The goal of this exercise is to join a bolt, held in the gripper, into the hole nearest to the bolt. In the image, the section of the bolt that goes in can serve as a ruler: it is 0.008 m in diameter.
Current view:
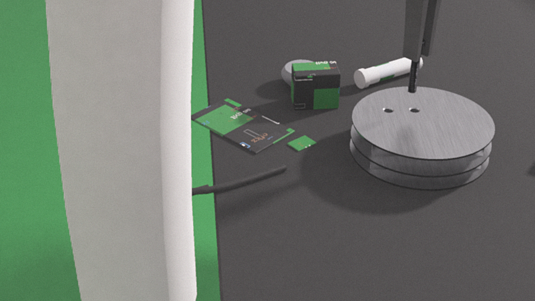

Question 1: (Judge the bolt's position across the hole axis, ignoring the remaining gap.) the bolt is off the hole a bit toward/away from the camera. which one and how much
toward, 4 mm

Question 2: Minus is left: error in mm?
-5 mm

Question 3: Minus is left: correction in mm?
5 mm
